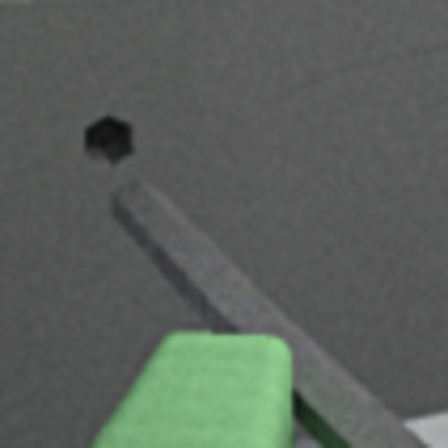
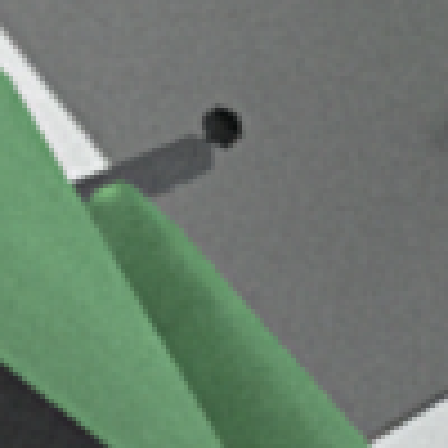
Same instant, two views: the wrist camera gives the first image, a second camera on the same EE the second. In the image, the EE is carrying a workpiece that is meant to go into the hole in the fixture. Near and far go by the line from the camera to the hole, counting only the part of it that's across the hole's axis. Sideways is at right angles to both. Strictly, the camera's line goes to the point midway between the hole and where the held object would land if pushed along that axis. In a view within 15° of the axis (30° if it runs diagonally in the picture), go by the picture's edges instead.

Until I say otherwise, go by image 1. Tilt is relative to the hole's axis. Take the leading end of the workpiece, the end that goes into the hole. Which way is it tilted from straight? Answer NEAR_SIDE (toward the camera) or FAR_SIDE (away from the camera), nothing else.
NEAR_SIDE
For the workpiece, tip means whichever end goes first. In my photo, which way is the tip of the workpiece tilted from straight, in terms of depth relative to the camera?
Toward the camera
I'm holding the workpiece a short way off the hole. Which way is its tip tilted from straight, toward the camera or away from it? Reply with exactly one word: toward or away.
toward
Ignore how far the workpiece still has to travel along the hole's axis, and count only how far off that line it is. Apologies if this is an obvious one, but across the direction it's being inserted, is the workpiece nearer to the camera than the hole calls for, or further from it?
further
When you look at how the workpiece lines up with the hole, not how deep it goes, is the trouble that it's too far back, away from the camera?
Yes
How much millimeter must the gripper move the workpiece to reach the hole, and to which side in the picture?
0.7 mm to the right
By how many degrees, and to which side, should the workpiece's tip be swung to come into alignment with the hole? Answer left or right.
6.6 degrees, right
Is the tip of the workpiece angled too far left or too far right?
Too far left
